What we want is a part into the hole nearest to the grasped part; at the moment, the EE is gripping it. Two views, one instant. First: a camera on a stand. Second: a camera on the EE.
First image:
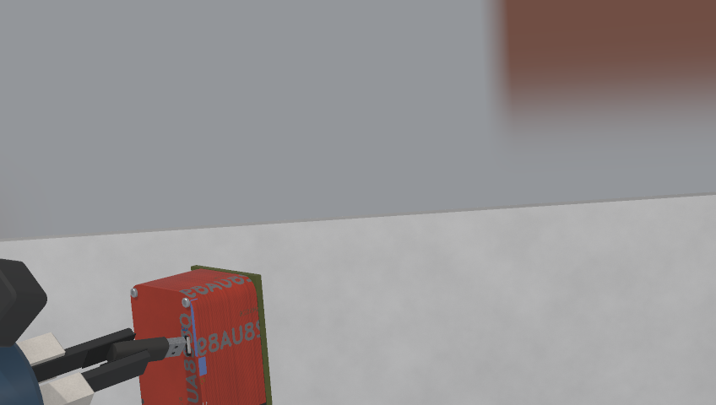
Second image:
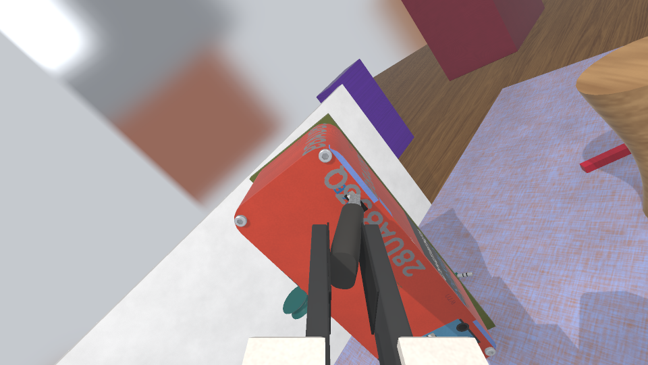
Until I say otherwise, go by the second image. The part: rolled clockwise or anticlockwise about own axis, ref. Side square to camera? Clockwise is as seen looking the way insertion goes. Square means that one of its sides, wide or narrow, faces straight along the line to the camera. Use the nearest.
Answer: Anticlockwise
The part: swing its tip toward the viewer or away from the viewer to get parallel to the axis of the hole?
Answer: Toward
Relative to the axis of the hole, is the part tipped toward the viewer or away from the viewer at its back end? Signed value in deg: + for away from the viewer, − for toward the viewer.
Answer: -3
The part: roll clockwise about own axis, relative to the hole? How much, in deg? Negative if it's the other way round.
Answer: +39
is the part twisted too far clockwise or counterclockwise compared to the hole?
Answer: clockwise
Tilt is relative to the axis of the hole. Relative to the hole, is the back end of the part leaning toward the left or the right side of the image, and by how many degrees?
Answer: Toward the left side, 9 degrees
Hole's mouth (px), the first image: (187, 345)
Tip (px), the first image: (181, 346)
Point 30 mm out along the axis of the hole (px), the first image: (144, 359)
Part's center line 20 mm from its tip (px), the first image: (151, 349)
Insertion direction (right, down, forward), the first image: [0.69, -0.16, 0.71]
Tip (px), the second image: (354, 206)
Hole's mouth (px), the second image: (356, 202)
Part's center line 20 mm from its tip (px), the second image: (350, 229)
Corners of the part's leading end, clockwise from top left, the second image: (350, 193), (360, 194), (359, 218), (349, 217)
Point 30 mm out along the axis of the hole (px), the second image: (363, 241)
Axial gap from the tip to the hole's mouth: 3.7 mm
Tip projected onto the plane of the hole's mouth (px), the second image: (354, 202)
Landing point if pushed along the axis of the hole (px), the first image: (187, 344)
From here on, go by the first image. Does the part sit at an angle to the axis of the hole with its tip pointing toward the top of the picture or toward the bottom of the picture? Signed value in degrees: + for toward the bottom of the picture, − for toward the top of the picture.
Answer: +9
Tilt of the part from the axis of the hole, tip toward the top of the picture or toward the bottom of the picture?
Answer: Down
